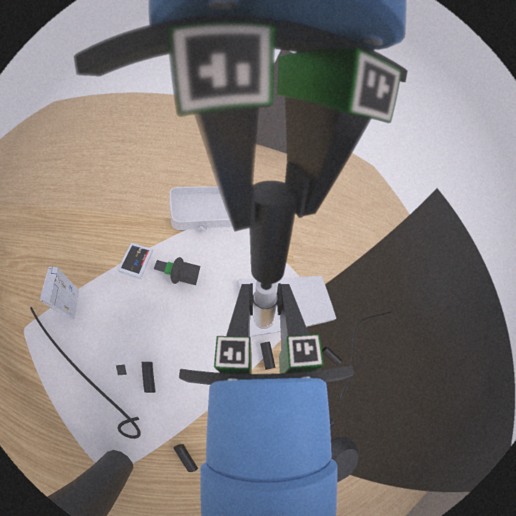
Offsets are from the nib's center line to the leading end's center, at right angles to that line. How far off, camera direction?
2 mm too close to the camera.
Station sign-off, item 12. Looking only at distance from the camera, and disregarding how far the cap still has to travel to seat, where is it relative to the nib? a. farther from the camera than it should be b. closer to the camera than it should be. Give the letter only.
b
